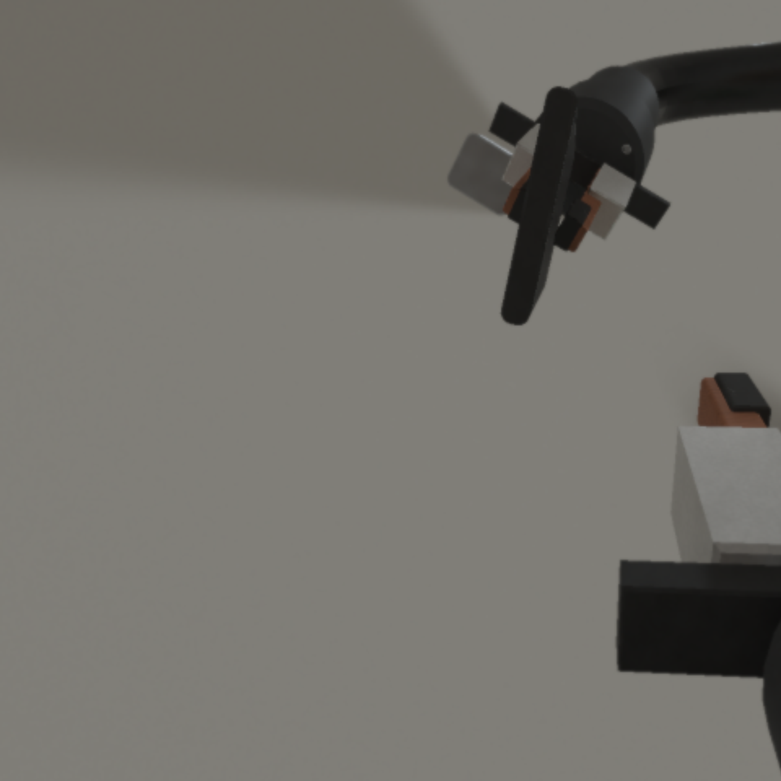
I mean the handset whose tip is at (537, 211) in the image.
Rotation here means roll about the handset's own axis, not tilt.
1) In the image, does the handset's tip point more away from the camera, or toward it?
Toward
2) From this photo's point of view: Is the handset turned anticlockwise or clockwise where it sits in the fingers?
Anticlockwise
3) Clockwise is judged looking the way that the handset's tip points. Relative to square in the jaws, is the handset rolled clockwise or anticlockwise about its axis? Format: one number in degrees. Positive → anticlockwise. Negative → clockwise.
-17
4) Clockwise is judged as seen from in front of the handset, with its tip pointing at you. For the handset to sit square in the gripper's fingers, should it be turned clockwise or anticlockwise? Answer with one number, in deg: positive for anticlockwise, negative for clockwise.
-17
